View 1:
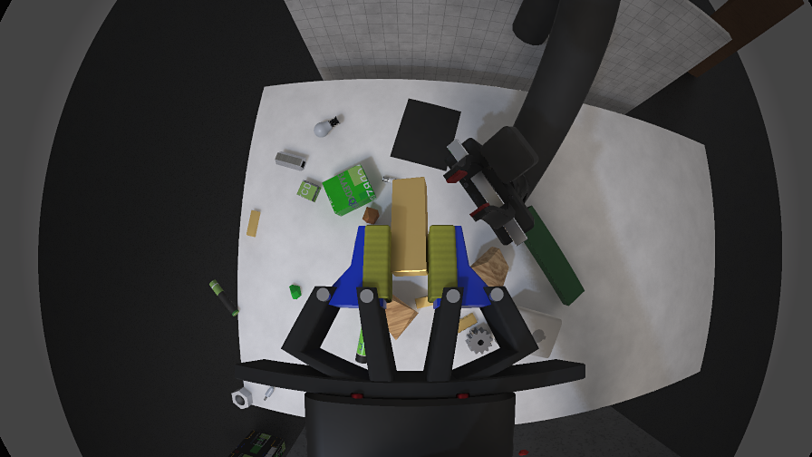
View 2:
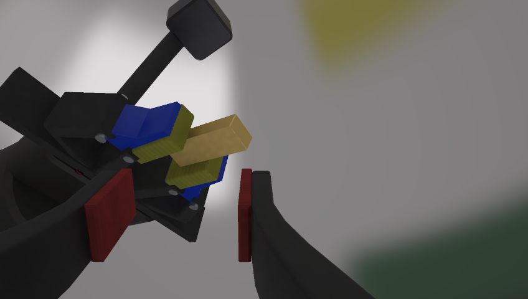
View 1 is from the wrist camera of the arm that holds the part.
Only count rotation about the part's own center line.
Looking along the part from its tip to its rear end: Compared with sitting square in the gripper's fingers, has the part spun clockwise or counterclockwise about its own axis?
Clockwise
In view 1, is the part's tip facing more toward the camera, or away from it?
Away
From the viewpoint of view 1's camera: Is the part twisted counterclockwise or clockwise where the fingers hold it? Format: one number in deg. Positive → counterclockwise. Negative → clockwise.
10
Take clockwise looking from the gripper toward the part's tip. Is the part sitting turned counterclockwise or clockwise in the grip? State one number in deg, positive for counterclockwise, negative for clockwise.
10
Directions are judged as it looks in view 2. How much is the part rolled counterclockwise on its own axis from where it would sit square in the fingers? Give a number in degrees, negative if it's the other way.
-10
